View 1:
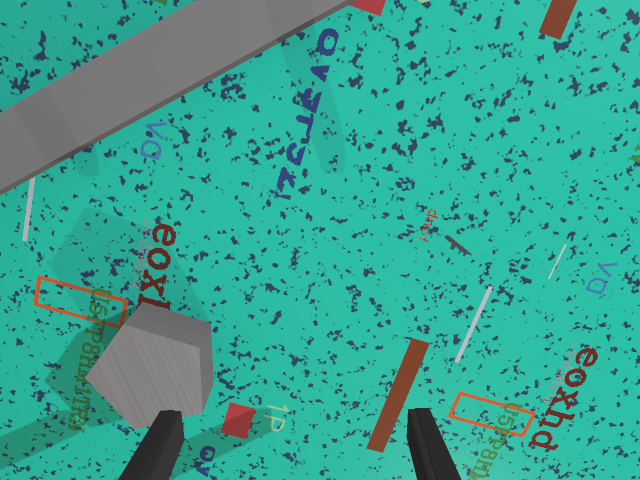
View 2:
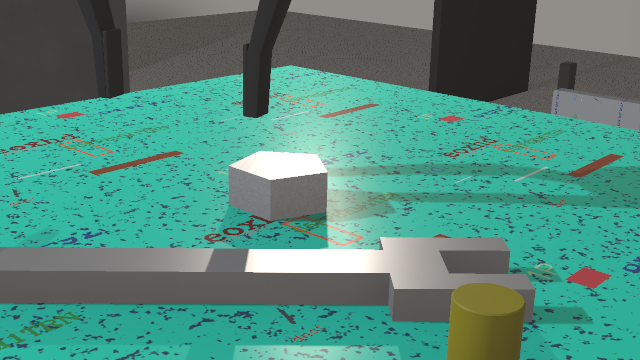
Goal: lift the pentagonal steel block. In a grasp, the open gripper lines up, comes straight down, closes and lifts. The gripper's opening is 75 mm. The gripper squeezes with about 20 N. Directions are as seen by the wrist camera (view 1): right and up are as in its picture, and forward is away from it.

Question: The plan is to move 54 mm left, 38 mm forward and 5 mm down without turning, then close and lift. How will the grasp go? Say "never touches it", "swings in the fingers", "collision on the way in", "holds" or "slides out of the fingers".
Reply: holds
